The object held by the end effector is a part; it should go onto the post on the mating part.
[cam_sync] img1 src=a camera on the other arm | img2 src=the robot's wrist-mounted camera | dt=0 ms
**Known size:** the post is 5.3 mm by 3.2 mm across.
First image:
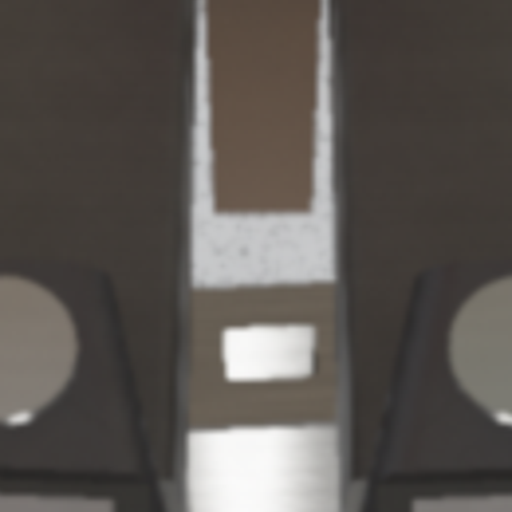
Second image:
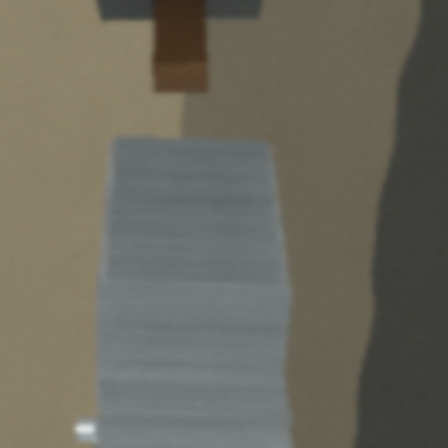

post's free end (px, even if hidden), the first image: (263, 198)
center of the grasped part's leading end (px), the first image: (271, 352)
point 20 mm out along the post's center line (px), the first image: (263, 364)
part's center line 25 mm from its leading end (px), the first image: (270, 495)
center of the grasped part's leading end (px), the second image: (188, 195)
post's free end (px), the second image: (180, 81)
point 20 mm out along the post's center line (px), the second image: (181, 173)
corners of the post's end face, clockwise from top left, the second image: (160, 74), (199, 73), (200, 88), (161, 89)
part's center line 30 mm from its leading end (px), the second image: (192, 407)
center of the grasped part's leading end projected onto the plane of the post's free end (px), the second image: (186, 95)
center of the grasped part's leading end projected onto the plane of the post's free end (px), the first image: (272, 174)
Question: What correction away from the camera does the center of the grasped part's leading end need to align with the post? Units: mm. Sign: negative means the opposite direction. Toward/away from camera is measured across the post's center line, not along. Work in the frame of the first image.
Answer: -2
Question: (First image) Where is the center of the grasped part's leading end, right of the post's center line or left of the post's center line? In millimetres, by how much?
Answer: right, 1 mm
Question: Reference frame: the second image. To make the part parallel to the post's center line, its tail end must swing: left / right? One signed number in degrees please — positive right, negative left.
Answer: 0
